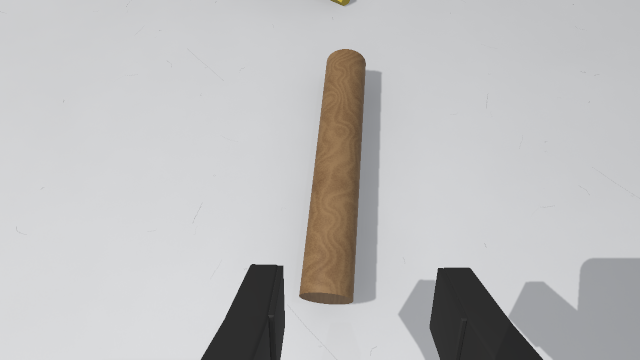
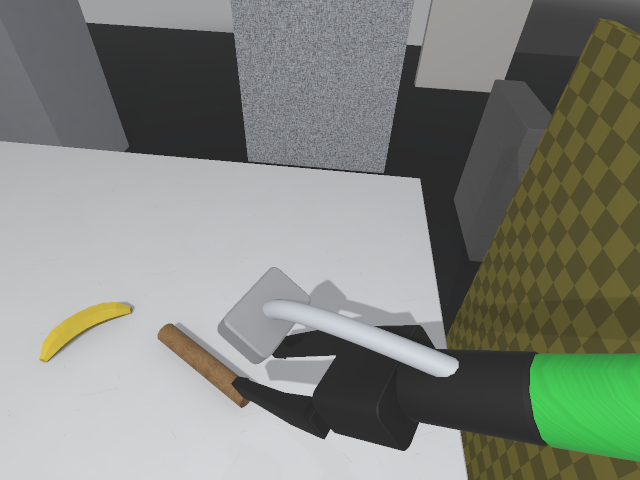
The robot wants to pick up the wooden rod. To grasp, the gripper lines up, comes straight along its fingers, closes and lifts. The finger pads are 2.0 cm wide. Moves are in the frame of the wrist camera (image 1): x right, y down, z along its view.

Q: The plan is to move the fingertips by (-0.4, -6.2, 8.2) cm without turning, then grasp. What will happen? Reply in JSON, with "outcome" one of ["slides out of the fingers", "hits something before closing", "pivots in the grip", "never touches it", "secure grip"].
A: {"outcome": "never touches it"}
